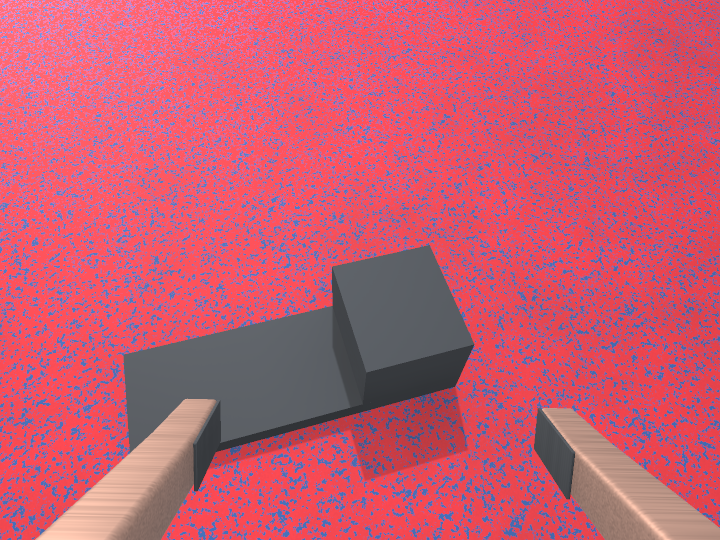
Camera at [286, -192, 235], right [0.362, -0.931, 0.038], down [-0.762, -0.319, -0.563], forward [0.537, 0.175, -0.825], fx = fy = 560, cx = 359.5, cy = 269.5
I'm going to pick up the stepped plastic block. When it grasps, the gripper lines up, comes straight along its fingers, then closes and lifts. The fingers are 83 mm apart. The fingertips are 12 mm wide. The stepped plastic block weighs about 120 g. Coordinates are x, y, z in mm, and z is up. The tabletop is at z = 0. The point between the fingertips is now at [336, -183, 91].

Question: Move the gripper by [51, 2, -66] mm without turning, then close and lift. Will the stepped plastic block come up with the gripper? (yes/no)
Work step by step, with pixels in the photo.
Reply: Open fingertips: [305, 359] and [507, 365]
Their height above the table: 25 mm
Way in: clear.
The fingers overlap it by 20 mm from their tips.
Width at the pads: 46 mm
Once gripped, the pads press on it about 10° from head-on.
Weight: about 120 g
Center of mass: [345, 346]
The pads can hold that.
Answer: yes

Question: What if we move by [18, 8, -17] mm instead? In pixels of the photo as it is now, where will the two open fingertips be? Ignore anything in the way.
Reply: [236, 378] and [505, 385]

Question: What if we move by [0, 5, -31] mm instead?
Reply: [223, 449] and [489, 455]
